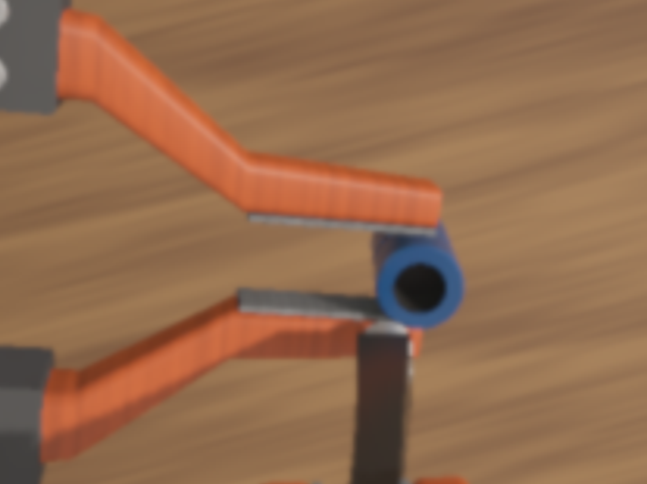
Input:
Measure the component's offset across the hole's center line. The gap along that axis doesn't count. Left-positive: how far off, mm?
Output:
6 mm

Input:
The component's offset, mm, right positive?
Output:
-6 mm

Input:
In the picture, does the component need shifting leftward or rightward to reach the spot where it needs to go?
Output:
It needs shifting rightward.

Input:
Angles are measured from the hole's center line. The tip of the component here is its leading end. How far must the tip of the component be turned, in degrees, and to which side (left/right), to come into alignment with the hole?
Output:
4 degrees, left

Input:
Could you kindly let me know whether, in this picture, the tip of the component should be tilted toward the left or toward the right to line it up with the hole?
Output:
The tip should be tilted toward the left.

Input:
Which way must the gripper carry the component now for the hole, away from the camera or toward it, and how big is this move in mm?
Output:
Toward the camera, 7 mm.
